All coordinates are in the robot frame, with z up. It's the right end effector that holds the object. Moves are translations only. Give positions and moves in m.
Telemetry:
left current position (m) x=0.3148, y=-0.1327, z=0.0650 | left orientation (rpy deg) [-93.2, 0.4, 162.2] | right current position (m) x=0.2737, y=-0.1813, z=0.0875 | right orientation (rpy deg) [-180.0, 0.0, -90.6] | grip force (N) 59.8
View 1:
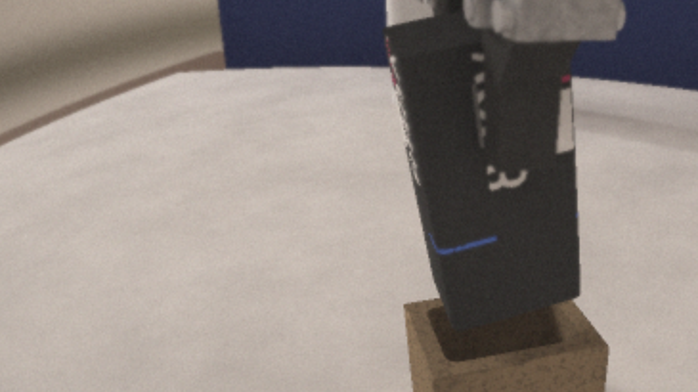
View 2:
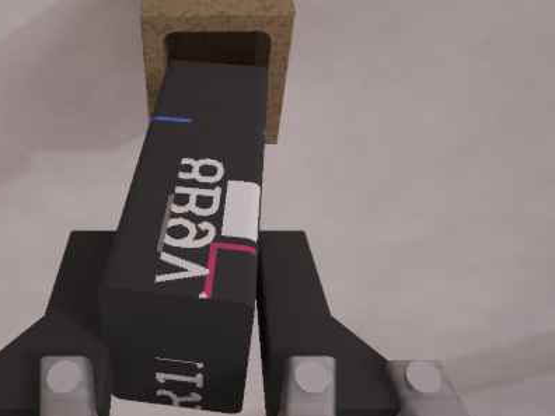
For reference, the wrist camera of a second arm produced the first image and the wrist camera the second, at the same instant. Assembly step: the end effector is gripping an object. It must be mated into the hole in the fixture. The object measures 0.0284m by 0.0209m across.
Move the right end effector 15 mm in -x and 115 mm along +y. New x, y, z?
x=0.2587, y=-0.0663, z=0.0875
